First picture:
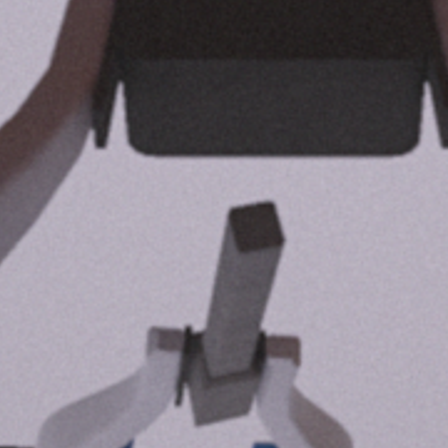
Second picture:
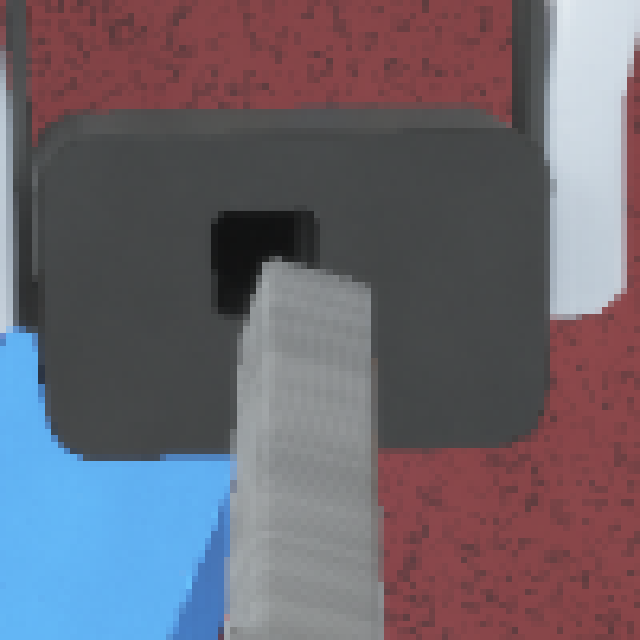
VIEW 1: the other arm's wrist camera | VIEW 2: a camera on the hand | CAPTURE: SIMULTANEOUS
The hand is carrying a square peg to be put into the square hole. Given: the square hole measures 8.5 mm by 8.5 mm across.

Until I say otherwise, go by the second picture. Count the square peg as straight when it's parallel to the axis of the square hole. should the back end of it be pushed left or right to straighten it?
right
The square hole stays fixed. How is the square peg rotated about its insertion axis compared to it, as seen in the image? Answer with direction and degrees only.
clockwise 16 degrees
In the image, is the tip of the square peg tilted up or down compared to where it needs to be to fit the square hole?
up
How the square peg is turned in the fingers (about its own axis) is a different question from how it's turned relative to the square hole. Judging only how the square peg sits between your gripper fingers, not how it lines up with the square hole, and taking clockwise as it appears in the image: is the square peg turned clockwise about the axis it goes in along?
Yes
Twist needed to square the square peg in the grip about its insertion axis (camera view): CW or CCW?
CCW
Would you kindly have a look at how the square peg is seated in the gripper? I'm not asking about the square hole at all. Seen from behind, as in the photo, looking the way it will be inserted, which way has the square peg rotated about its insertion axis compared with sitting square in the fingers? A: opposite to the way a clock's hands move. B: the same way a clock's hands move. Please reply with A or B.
B
